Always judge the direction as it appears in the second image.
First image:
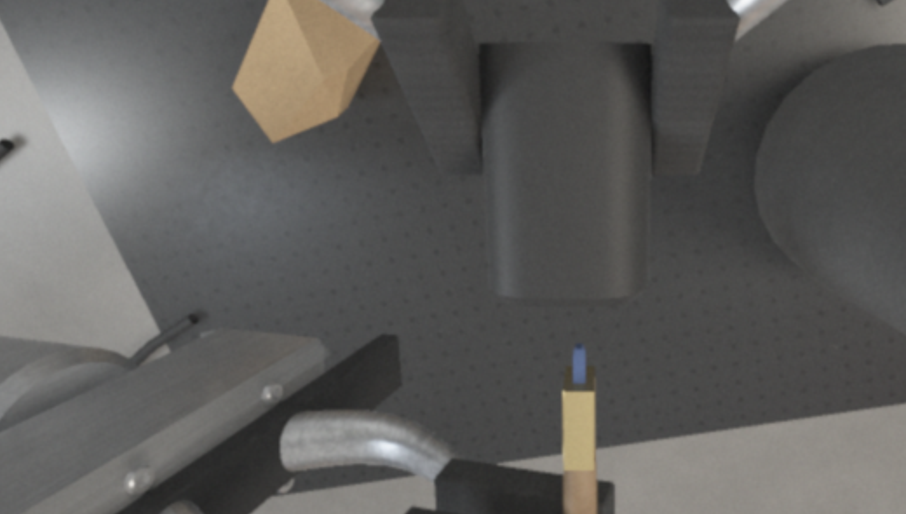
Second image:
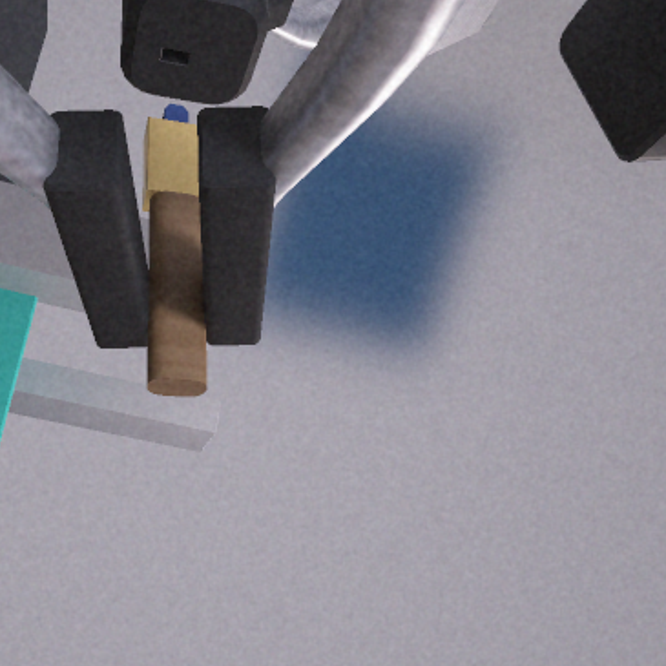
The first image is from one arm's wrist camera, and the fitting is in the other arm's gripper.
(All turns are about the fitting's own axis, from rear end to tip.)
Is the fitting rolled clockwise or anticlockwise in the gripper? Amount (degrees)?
14.1° clockwise
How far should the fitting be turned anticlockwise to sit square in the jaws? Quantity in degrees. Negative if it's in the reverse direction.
14.1
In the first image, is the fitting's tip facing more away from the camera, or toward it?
Toward
